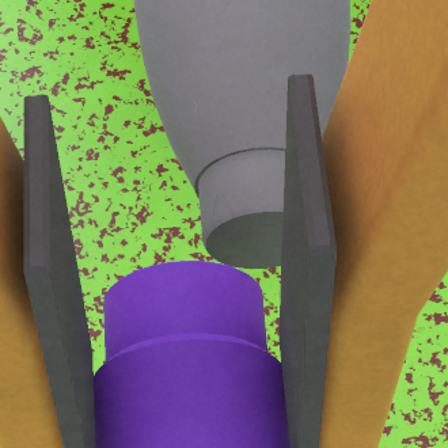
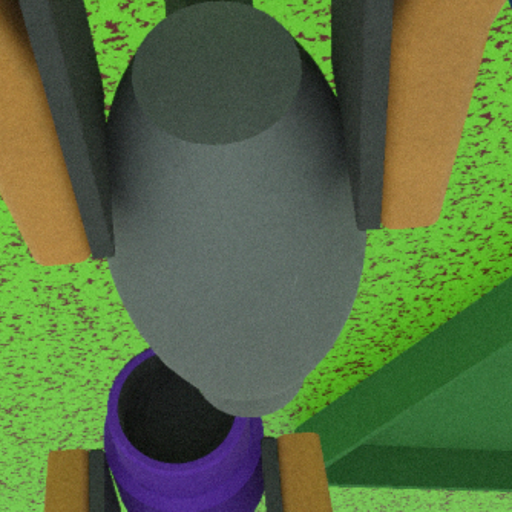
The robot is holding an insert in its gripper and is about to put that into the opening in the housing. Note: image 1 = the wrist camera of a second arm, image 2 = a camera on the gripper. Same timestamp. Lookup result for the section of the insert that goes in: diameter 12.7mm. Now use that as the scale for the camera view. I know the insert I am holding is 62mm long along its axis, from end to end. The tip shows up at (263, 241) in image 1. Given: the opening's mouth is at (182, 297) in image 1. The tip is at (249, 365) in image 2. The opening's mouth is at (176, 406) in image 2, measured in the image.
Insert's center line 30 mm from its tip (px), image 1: (242, 9)
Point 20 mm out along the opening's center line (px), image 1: (172, 131)
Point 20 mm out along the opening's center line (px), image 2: (161, 338)
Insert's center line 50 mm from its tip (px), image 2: (224, 146)
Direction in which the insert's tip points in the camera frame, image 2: [0.12, 0.51, 0.85]
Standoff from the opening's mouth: 7 mm
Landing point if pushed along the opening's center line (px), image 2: (251, 387)
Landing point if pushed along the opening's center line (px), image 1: (268, 298)
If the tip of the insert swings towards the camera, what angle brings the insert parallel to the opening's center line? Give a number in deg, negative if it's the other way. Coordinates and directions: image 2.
0
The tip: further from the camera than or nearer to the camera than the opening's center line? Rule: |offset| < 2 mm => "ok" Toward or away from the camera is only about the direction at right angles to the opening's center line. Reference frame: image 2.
ok
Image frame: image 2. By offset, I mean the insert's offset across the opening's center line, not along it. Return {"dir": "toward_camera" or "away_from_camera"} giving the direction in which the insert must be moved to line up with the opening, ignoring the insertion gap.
{"dir": "toward_camera"}
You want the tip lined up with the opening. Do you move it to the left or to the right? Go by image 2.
Left
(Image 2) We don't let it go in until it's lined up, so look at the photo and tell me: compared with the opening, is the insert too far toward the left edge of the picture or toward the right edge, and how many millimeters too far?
Toward the right edge, 9 mm
